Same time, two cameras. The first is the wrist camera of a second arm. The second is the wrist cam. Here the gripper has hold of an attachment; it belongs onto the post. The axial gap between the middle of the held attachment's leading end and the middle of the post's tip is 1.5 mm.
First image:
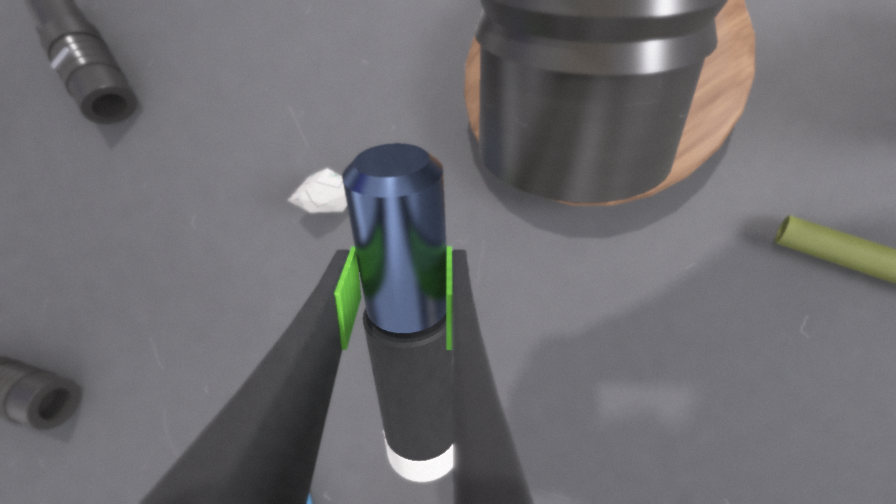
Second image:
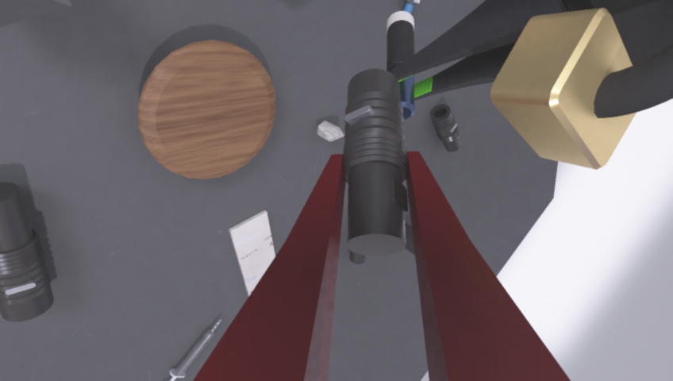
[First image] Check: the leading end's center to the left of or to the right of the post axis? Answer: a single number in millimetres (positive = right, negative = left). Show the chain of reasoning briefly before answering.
Leading end at (572, 150), post at (391, 159)
Gap along the axis ≈ 1.5 mm
Pushed straight on, it lands at (571, 160)
Its miss has a component of 179.8 px right
Scale that way ≈ 6.9 px/mm
Offset = 179.8 / 6.9 = 26.1 mm
Answer: 26.1
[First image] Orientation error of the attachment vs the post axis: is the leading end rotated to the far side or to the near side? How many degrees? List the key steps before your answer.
Leading end at (572, 150)
10 mm back along its center line: (583, 80)
If it were straight, that would be at (581, 79)
The difference has a component of 1.6 px to the near side
At about 2.84 px/mm, that's 1.6 / 2.84 = 0.6 mm
Its tail end leans asin(0.6 / 10) = 3° that way, so its leading end points to the far side
Answer: far side, 3°
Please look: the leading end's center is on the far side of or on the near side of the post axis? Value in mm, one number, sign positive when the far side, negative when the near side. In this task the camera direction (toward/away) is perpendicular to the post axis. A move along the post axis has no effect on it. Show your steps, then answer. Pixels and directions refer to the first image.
The first image: leading end at (572, 150), post at (391, 159)
The second image: leading end at (373, 88), post at (401, 113)
Let g be the gap along the axis, d the offset away from the first image's camera, and s the offset to the right in the first image
s ≈ 26.0 mm
In the first image it looks -1.2 mm out along the axis: 0.9 g + 0.43 d - 0.09 s = -1.2
In the second image it looks -13.9 mm across the axis (right is positive): -0.83 d - 0.56 s = -13.9
Solving: g = 1.6 mm, d = -0.8 mm
Answer: -0.8
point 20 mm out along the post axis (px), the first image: (374, 11)
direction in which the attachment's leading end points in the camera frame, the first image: [0.03, 0.76, 0.65]
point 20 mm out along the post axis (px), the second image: (401, 142)
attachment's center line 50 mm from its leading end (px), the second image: (374, 171)
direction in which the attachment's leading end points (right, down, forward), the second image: [0.04, -0.86, 0.50]
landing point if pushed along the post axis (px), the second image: (373, 86)
